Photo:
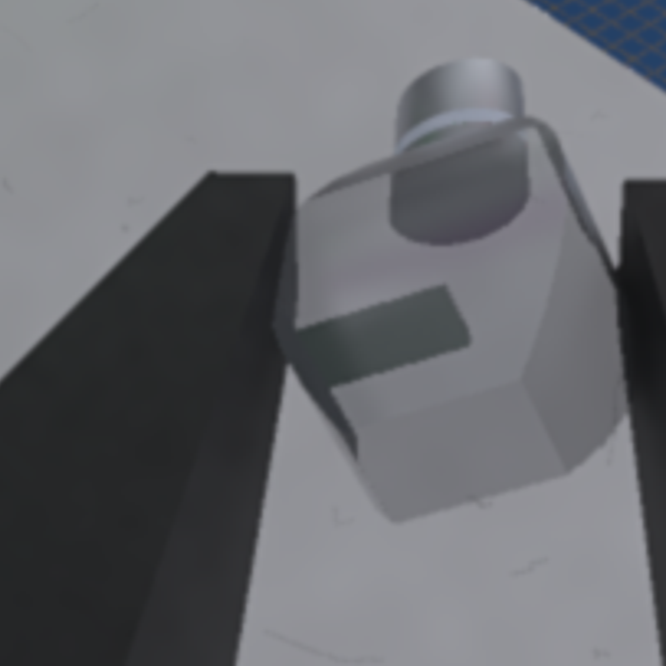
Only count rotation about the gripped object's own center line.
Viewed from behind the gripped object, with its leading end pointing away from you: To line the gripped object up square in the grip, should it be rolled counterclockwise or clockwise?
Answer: Clockwise
